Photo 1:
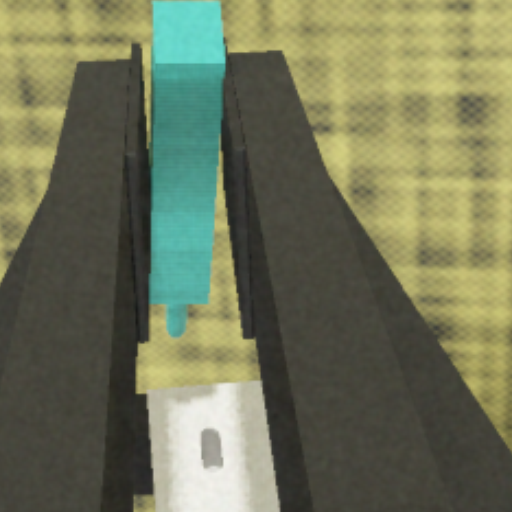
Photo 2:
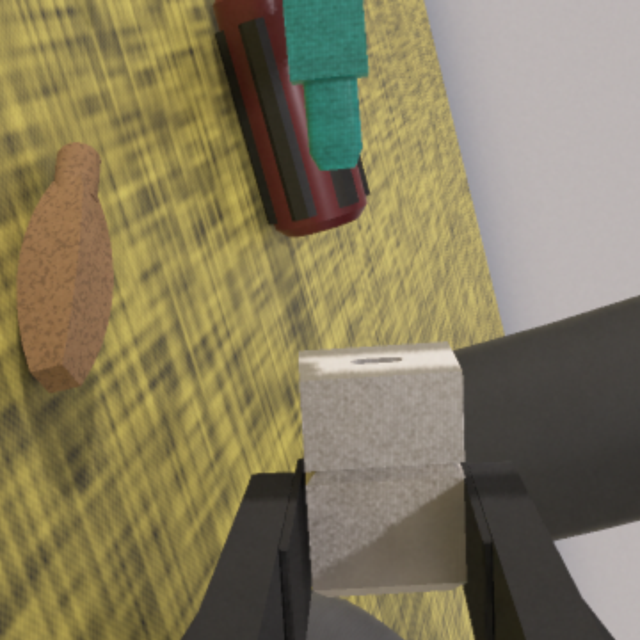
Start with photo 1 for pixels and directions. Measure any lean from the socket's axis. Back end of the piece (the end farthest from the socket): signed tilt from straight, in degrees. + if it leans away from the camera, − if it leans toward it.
2°
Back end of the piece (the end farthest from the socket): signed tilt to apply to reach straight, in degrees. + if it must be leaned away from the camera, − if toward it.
-2°
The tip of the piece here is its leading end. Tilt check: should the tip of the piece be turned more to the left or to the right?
right
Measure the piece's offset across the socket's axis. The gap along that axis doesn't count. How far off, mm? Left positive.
2.2 mm
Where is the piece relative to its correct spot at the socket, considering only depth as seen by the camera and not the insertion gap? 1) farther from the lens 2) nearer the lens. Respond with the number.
1
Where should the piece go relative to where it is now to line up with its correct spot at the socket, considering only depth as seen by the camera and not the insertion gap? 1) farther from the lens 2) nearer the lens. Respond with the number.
2
